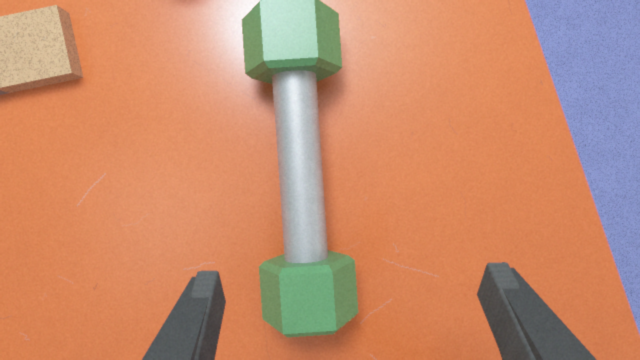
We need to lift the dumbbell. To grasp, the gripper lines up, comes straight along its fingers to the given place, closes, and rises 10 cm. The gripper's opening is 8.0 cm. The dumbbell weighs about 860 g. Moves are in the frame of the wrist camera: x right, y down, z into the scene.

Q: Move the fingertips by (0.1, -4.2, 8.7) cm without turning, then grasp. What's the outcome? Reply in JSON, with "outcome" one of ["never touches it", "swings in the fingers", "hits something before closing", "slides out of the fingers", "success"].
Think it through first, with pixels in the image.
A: Open fingertips: (264, 162) and (417, 158)
Their height above the table: 3.3 cm
Way in: clear.
The fingers overlap it by 0.7 cm from their tips.
They meet a corner or a slope.
That's too steep for friction to hold.
Answer: {"outcome": "slides out of the fingers"}
